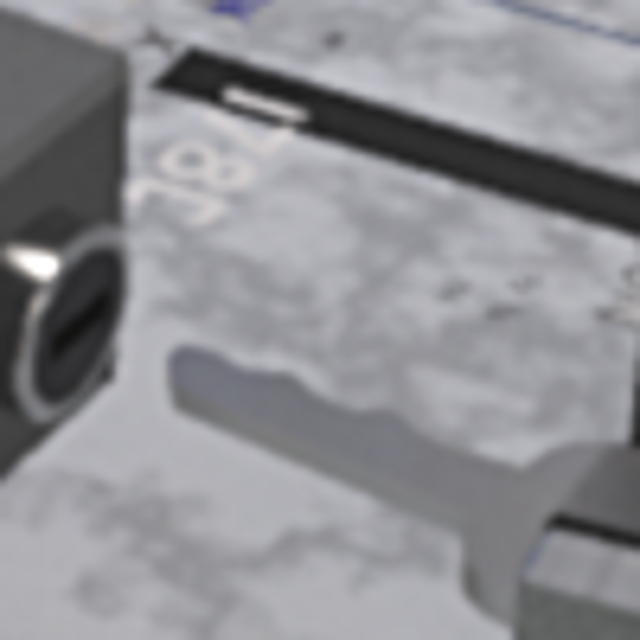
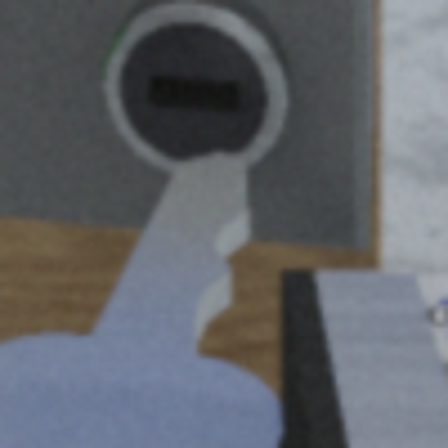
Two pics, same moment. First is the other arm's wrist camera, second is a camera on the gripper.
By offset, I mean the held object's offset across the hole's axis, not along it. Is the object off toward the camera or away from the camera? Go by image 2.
away from the camera
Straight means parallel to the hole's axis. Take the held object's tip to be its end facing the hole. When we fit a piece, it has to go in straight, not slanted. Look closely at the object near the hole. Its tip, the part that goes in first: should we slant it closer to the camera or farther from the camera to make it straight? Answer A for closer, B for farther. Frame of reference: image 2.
A
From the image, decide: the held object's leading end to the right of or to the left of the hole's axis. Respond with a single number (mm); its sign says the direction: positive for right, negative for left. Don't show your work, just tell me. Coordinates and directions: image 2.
+5.0
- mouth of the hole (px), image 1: (78, 325)
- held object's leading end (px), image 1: (174, 362)
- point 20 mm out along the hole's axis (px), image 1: (285, 409)
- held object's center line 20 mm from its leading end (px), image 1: (371, 447)
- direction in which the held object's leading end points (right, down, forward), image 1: [-0.81, -0.30, 0.50]
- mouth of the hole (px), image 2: (192, 93)
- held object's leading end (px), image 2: (231, 168)
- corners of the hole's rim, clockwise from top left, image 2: (147, 74), (238, 81), (238, 112), (147, 105)
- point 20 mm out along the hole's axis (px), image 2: (163, 204)
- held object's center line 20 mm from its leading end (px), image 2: (182, 281)
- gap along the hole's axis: 6.9 mm
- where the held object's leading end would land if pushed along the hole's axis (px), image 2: (239, 132)
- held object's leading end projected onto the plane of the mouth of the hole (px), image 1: (105, 334)
